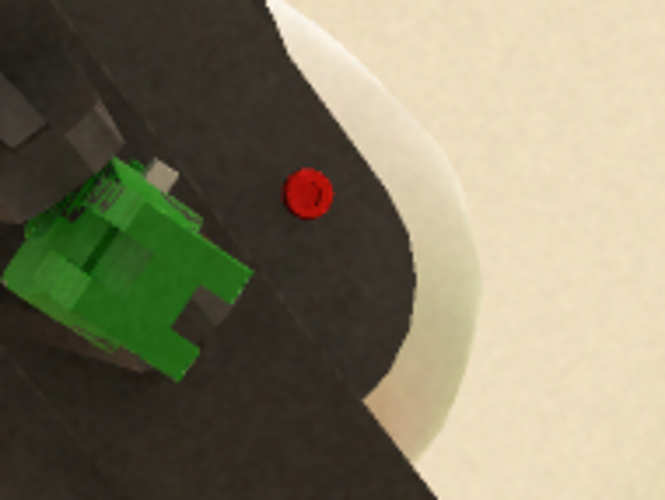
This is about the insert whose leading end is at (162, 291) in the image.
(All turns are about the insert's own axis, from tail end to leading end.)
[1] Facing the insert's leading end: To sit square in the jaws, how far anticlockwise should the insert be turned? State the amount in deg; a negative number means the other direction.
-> -18
